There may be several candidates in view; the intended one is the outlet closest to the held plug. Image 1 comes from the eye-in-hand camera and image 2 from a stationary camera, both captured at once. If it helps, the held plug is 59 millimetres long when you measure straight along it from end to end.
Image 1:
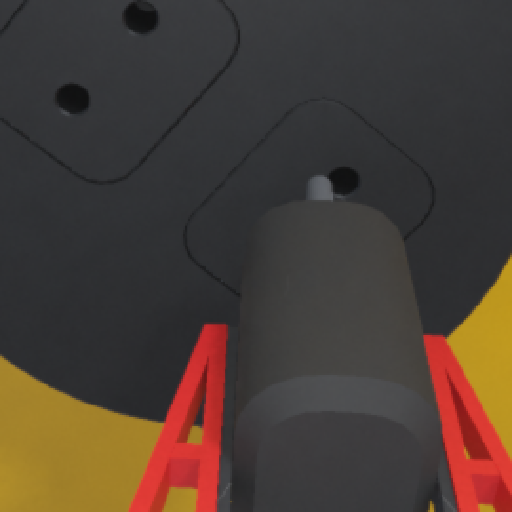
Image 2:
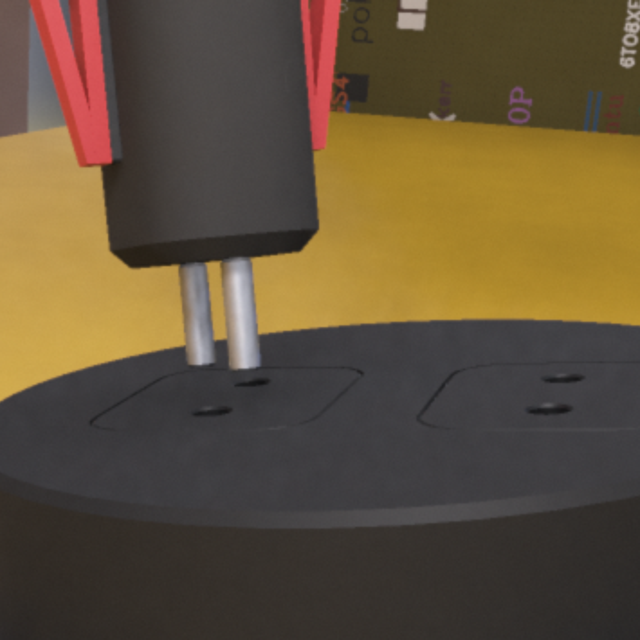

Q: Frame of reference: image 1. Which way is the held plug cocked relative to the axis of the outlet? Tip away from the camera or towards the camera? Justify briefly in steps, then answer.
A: If it were straight, the held plug would be seen about 28° from end-on
It's seen about 35° from end-on
Its rear end leans 35 - 28 = 7° away from the camera, so its tip points towards the camera
=> Towards
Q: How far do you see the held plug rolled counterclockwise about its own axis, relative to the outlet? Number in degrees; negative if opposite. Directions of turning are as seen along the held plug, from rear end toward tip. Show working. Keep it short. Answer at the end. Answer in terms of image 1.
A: Across its tip, its midline runs from x=303, y=229 to x=326, y=231
Matched to the outlet, that would run from x=306, y=223 to x=323, y=236
So it's rolled about 39° counterclockwise
=> +39
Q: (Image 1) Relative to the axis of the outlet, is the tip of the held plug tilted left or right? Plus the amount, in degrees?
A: Right, 3 degrees
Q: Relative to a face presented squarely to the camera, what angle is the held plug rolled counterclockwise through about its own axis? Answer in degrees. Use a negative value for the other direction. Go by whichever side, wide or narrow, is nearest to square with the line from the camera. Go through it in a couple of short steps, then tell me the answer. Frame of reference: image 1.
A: Across its tip, its midline runs from x=303, y=229 to x=326, y=231
Square to the camera, that would run from x=303, y=231 to x=326, y=229
So it's rolled about 8° clockwise
=> -8
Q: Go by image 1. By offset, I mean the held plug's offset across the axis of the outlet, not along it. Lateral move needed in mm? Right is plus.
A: -1.0 mm
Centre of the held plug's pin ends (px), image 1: x=315, y=230
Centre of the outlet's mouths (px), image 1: x=307, y=218
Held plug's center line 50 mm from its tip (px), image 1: x=329, y=446
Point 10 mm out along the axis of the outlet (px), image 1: x=311, y=245
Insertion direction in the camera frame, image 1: [0.01, -0.39, 0.92]
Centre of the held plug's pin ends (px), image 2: x=222, y=368
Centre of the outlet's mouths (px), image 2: x=232, y=396
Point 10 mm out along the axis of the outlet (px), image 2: x=226, y=329
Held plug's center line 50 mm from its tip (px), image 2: x=190, y=15
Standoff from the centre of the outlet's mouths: 4.2 mm
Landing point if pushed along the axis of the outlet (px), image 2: x=225, y=397
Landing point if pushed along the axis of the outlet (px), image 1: x=313, y=219
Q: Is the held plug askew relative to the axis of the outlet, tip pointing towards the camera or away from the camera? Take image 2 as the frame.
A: Towards
